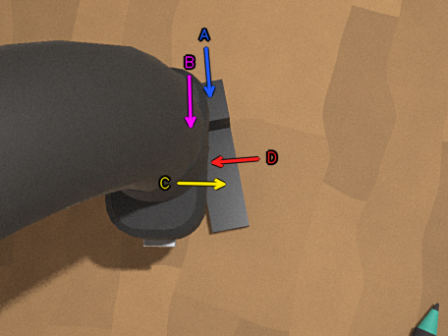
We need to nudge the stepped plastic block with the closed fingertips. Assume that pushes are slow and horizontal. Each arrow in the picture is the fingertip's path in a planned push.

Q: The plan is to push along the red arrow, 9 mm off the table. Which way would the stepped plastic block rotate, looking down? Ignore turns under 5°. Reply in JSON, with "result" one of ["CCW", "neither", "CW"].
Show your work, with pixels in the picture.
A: The push goes from (257, 158) to (213, 162).
In the picture, it goes mostly left.
The center of mass is at (214, 140).
The push's line passes below the center of mass.
Pushing left, below the center of mass, turns it clockwise.
Answer: {"result": "CW"}
